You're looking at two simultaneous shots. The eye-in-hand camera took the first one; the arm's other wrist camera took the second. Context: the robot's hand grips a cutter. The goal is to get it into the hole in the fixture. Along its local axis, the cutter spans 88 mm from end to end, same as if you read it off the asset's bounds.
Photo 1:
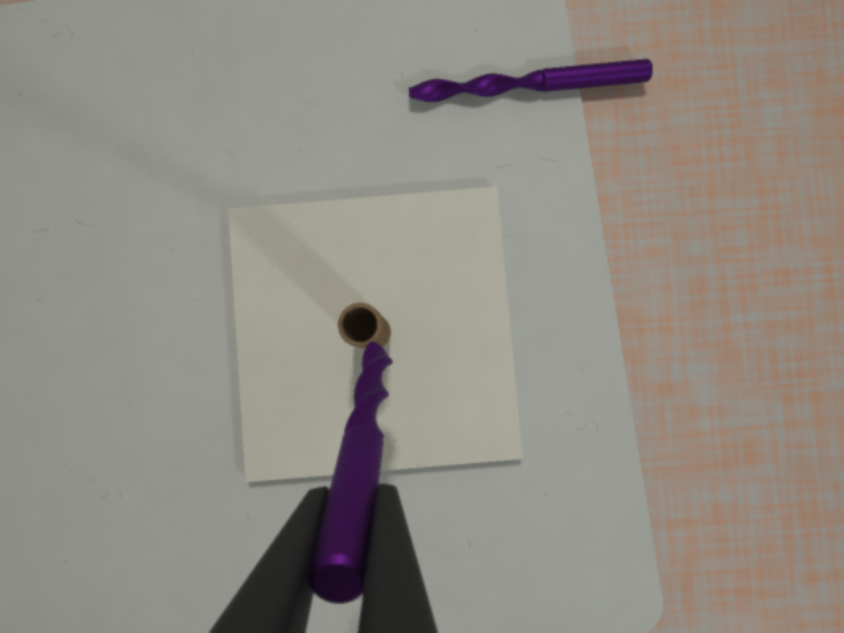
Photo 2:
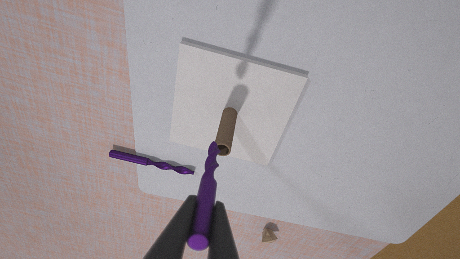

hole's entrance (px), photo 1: (359, 324)
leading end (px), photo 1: (378, 353)
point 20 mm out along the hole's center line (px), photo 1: (351, 320)
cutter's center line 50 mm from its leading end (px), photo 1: (362, 445)
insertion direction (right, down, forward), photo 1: [0.01, 0.07, 1.00]
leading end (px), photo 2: (215, 146)
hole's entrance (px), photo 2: (221, 150)
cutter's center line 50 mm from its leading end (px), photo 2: (208, 185)
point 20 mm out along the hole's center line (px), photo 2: (217, 171)
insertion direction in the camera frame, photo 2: [0.11, -0.61, 0.79]
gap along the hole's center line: 7.5 mm
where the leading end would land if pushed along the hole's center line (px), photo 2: (217, 139)
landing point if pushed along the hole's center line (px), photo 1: (380, 353)
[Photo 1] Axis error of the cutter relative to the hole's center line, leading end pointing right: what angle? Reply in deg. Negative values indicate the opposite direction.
0
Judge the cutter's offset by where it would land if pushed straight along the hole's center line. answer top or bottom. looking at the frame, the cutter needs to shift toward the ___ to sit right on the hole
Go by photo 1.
top
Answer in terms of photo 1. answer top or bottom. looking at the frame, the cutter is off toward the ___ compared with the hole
bottom
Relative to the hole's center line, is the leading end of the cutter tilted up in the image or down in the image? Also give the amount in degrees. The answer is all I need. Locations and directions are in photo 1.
up, 21°
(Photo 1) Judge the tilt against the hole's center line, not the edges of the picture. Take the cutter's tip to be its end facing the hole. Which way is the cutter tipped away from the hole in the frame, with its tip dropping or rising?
rising
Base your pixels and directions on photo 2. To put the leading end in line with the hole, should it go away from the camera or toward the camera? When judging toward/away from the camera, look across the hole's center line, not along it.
away
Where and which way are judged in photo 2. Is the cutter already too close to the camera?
Yes
